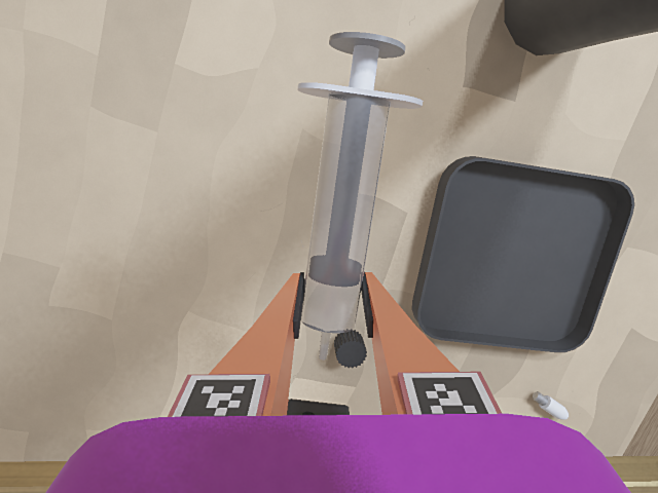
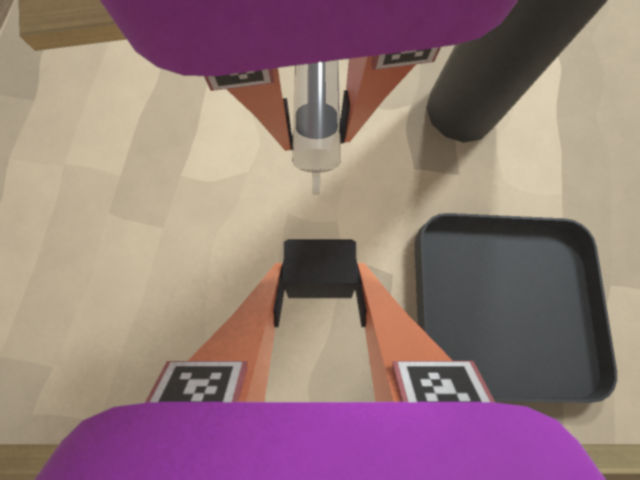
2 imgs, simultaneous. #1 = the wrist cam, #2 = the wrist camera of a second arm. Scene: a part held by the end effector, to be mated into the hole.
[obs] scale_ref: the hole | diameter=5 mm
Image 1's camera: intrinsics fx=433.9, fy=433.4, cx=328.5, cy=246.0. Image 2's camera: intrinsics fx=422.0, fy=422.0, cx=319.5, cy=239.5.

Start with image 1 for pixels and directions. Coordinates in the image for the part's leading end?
[322, 357]

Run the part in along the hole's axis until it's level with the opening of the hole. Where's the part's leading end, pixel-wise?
[314, 415]

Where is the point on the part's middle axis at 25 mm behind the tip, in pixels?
[331, 292]

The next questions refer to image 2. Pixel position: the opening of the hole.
[310, 250]

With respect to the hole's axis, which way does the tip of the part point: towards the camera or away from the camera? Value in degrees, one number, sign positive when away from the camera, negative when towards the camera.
0.0

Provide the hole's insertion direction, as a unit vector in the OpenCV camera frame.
[0.00, 0.95, -0.32]

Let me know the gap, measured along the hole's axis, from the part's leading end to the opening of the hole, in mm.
23.7

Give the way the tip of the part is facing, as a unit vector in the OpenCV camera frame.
[0.00, 0.95, -0.32]

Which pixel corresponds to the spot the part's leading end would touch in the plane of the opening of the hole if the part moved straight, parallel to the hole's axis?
[316, 250]

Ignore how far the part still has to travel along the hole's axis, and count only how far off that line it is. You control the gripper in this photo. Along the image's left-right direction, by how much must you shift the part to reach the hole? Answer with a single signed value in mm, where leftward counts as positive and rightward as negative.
+2.2 mm

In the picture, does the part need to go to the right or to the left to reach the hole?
It needs to go to the left.

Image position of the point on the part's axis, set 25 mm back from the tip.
[316, 138]

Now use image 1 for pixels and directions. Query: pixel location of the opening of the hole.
[308, 415]

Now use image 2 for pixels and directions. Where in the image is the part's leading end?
[316, 193]

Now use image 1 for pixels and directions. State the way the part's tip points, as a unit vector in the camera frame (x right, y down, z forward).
[-0.13, 0.97, 0.21]

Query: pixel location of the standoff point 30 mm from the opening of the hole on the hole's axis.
[318, 341]
